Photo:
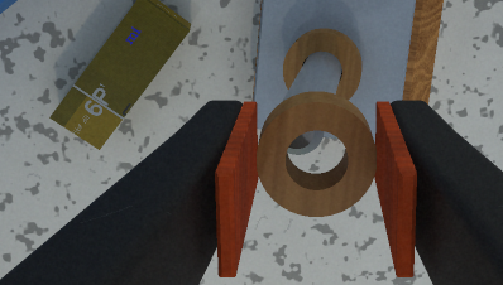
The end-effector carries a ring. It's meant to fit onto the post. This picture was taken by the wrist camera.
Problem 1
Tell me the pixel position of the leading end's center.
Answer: (316, 145)
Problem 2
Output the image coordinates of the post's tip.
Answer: (296, 131)
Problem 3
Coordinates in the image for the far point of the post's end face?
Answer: (290, 147)
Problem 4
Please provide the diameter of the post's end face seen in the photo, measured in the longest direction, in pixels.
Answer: 36 px
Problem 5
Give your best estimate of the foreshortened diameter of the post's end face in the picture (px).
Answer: 34 px
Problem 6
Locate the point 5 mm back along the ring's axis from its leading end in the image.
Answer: (316, 155)
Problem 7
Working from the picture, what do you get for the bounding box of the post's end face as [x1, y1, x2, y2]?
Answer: [278, 114, 314, 148]
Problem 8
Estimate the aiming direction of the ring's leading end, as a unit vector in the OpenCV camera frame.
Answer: [-0.02, -0.22, 0.98]
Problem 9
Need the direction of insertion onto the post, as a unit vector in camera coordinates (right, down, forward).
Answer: [0.09, -0.21, 0.97]
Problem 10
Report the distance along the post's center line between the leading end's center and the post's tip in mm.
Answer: 1.9 mm
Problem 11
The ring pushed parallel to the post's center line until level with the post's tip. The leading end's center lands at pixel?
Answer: (317, 142)
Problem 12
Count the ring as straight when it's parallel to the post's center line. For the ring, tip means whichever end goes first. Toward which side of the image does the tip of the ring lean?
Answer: Left
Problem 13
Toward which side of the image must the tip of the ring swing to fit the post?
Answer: Right
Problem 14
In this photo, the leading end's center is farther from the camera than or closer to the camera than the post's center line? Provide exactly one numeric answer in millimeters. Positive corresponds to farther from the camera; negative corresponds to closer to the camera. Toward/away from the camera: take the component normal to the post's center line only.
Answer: 0.5
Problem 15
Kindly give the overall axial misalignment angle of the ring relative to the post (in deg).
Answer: 6 degrees
